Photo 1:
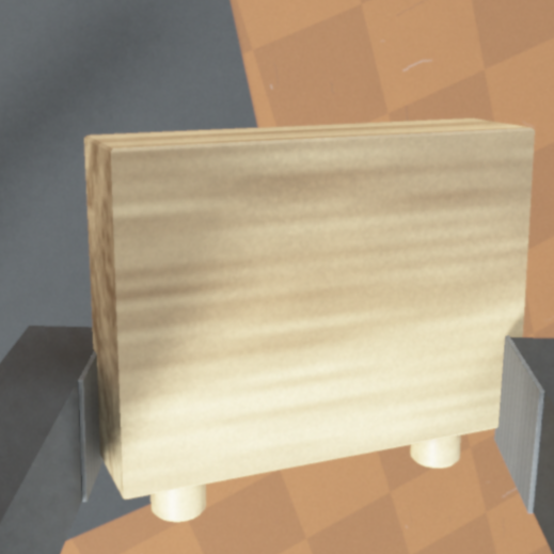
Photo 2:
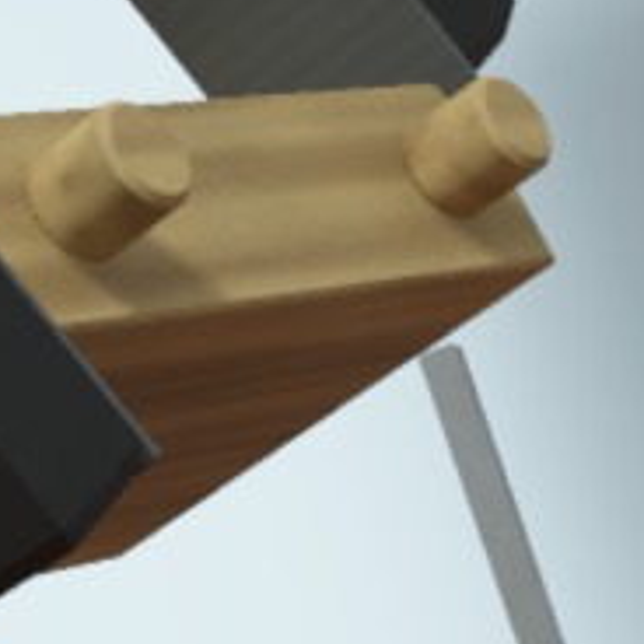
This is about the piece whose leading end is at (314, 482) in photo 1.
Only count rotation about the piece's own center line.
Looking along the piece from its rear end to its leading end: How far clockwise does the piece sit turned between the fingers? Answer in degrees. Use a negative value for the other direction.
-23
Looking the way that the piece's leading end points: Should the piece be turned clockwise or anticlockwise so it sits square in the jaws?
clockwise
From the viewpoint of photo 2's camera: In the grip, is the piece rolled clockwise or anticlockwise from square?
clockwise
